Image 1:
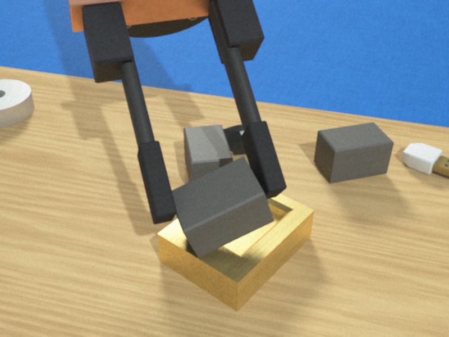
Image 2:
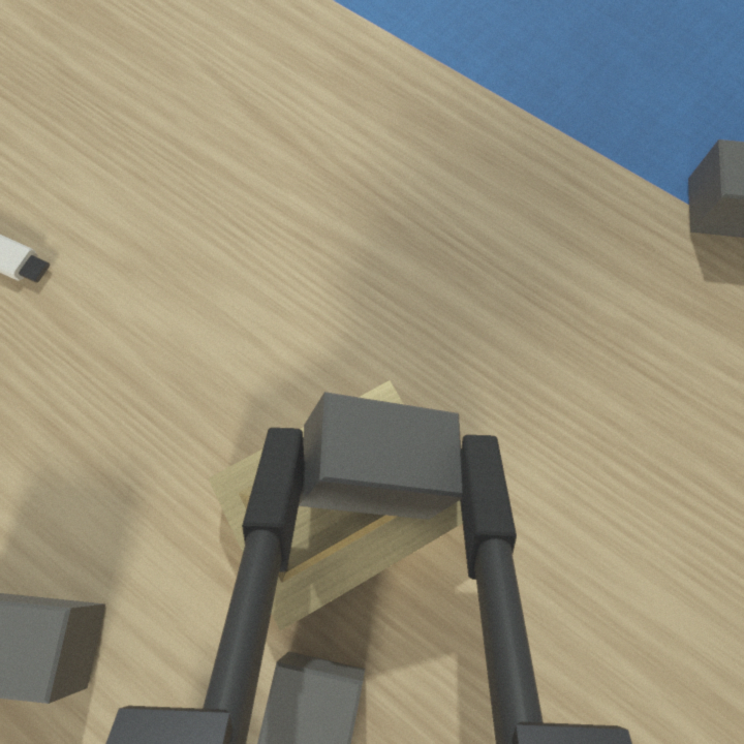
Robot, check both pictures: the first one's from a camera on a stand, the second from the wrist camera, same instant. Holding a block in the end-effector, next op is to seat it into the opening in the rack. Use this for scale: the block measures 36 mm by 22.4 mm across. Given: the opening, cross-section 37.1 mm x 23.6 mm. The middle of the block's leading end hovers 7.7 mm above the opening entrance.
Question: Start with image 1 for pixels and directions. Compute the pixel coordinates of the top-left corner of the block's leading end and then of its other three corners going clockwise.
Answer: [185, 220], [253, 187], [271, 221], [200, 256]
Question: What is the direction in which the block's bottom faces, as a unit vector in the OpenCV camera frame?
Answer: [0.24, 0.59, 0.77]
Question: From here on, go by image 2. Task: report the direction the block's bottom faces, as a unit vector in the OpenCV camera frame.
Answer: [-0.33, 0.45, 0.83]
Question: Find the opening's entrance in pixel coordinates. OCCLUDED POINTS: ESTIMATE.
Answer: [325, 499]
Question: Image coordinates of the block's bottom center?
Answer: [365, 473]
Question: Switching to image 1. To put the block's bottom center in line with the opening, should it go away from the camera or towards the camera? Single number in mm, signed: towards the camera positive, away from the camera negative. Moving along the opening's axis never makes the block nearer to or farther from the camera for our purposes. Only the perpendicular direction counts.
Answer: -10.4
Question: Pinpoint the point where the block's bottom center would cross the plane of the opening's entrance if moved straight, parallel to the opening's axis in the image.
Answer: [227, 233]
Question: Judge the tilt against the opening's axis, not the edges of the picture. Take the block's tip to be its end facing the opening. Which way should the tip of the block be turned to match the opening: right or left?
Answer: Left
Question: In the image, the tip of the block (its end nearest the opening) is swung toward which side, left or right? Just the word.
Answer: right
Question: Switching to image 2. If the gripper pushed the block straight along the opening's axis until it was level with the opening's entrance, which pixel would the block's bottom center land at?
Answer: [366, 477]
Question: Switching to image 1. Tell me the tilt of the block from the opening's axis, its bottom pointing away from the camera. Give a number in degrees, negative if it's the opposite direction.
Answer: 17
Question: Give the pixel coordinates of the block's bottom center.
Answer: [227, 220]
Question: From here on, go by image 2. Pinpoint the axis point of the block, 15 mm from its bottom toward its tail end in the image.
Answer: [384, 454]
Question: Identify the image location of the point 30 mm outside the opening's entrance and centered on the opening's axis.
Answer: [314, 485]
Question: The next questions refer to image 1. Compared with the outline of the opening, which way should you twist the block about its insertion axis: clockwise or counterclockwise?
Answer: Twist it counterclockwise.
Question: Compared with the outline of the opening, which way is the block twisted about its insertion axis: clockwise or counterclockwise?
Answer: It's twisted clockwise.
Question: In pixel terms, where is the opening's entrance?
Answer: [244, 219]
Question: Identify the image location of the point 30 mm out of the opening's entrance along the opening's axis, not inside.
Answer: [247, 166]
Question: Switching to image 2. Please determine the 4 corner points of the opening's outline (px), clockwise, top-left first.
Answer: [247, 495], [363, 432], [403, 504], [285, 572]
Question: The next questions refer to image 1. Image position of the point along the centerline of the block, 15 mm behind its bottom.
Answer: [219, 202]
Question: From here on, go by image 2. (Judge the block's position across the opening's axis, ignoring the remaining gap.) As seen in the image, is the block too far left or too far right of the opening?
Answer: Too far right
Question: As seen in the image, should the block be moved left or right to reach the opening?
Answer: Left
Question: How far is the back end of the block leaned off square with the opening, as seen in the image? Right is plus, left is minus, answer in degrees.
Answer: 20°
